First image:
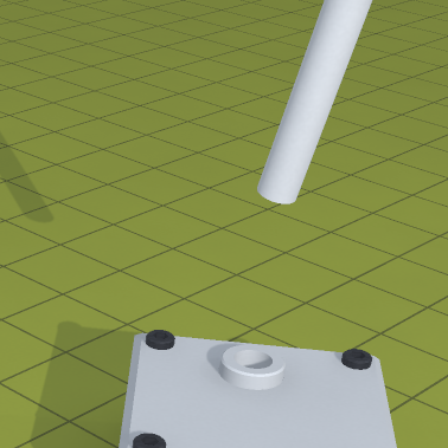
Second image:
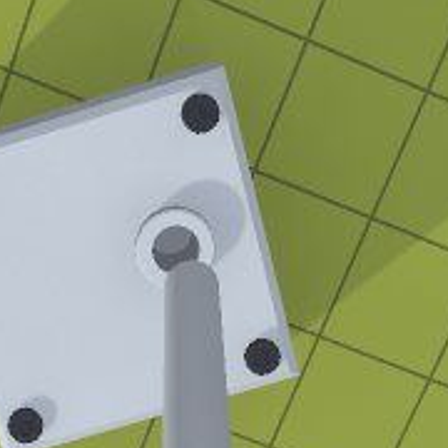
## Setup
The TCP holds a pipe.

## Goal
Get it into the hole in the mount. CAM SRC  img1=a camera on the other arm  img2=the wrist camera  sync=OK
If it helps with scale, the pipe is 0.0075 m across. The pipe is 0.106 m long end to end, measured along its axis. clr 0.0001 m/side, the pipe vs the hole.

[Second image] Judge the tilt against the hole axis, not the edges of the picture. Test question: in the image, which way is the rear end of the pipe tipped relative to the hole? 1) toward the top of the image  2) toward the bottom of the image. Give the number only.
2

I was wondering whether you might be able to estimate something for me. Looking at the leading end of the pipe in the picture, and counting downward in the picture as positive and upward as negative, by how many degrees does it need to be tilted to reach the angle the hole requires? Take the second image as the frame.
+11°

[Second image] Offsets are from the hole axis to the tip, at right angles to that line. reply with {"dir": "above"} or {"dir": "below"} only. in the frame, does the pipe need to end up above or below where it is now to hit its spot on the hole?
{"dir": "below"}

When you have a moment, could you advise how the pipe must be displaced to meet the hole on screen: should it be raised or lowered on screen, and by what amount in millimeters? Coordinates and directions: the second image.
Lowered, 0.6 mm

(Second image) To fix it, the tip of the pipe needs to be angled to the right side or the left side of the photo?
It needs to be angled to the left side.
